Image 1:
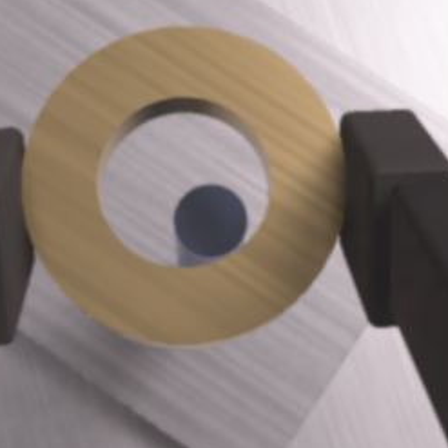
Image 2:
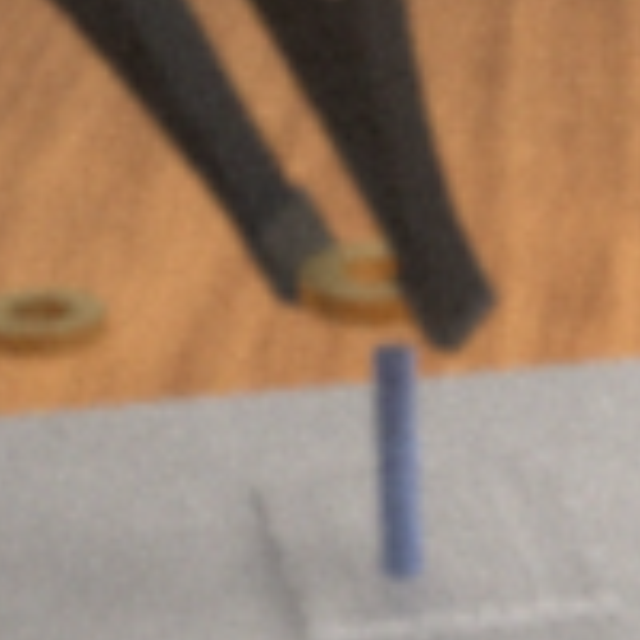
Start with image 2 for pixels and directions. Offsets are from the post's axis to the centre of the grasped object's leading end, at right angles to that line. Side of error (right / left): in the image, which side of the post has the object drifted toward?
Left
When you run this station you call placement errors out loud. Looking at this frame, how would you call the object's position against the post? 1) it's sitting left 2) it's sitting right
1
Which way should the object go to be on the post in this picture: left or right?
right
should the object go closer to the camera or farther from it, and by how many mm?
closer to the camera, 2.8 mm
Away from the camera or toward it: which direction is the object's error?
Away from the camera.
